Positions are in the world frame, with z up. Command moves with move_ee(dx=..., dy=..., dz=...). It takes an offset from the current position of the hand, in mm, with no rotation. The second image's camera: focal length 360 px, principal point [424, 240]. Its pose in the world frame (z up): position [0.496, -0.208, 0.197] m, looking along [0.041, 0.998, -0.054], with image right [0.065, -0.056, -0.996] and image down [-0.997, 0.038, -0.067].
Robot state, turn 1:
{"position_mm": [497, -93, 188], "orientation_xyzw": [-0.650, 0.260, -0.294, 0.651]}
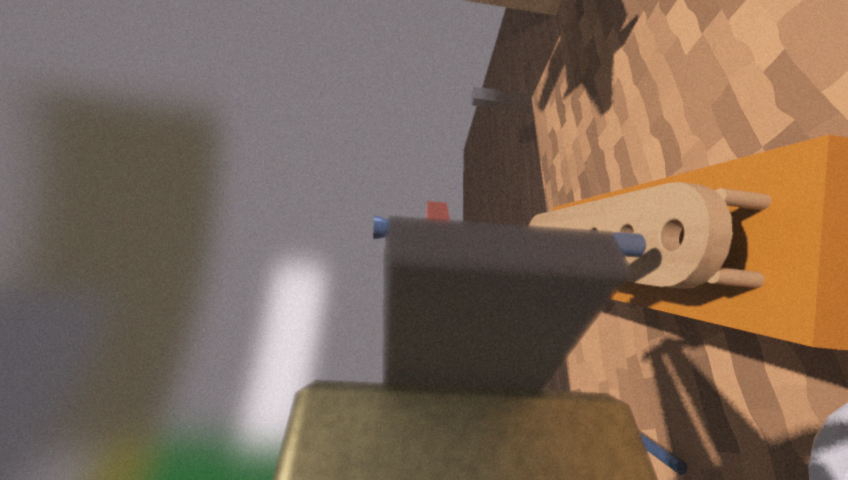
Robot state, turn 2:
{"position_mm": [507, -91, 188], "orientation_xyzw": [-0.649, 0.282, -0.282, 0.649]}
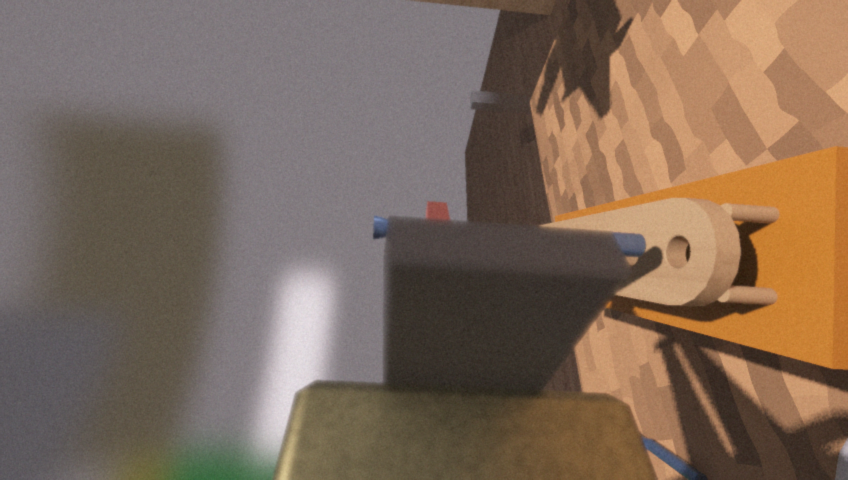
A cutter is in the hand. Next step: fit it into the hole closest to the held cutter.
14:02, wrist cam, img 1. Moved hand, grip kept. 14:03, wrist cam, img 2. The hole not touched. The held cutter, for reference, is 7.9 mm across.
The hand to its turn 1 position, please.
move_ee(dx=-10, dy=-2, dz=0)
